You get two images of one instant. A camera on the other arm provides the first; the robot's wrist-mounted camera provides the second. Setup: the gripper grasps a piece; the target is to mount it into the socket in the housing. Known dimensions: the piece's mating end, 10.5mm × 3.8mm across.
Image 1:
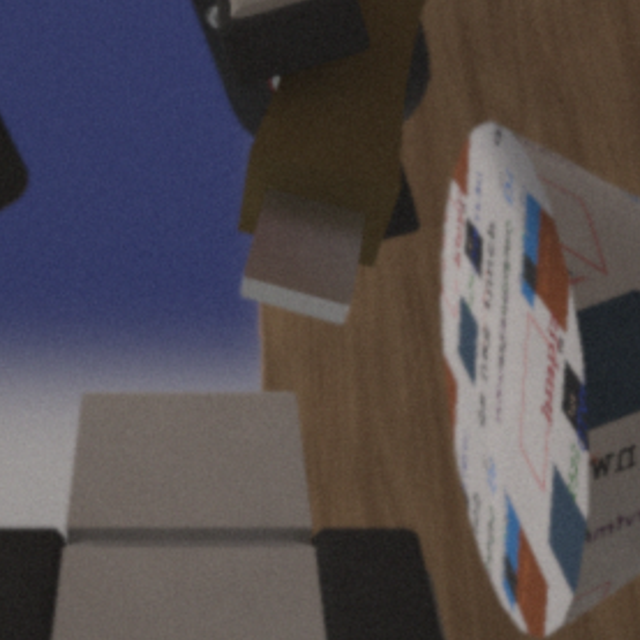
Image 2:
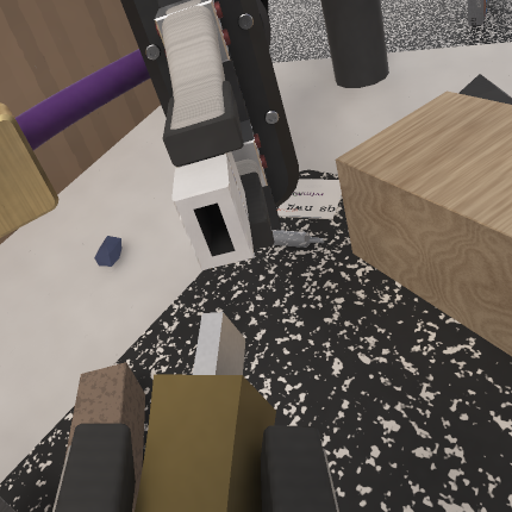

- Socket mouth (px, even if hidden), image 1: (189, 432)
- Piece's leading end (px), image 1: (293, 301)
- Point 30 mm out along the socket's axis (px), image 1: (189, 203)
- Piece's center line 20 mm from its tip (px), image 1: (328, 146)
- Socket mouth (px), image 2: (214, 230)
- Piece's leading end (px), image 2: (224, 326)
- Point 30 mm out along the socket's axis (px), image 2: (220, 368)
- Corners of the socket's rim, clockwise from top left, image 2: (193, 209), (217, 202), (235, 250), (211, 256)
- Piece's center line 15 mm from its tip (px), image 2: (213, 422)
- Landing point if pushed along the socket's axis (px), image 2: (221, 273)
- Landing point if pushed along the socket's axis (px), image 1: (309, 419)
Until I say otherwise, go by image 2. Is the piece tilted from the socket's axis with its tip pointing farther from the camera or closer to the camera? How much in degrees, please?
19 degrees closer
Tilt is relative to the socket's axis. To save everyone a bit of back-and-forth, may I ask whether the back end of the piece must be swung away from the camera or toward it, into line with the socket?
Toward
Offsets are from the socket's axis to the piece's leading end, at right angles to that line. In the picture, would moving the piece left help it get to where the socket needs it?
Yes
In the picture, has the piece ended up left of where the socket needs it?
No
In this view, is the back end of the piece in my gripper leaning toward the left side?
Yes
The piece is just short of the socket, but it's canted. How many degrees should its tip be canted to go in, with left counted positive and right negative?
+9°
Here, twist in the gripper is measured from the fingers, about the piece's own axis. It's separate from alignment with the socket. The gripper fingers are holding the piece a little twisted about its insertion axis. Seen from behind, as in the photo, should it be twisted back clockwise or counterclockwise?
Clockwise
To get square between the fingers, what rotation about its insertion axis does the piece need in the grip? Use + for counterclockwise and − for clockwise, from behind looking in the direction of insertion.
-25°
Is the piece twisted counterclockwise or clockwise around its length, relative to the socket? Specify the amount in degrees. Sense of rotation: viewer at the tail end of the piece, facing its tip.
5 degrees counterclockwise
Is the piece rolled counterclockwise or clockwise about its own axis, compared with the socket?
Counterclockwise
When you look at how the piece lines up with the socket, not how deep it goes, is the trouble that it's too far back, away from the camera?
Yes
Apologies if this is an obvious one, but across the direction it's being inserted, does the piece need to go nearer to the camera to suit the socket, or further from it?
nearer
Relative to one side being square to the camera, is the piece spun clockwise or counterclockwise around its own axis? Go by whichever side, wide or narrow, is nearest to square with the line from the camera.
Counterclockwise
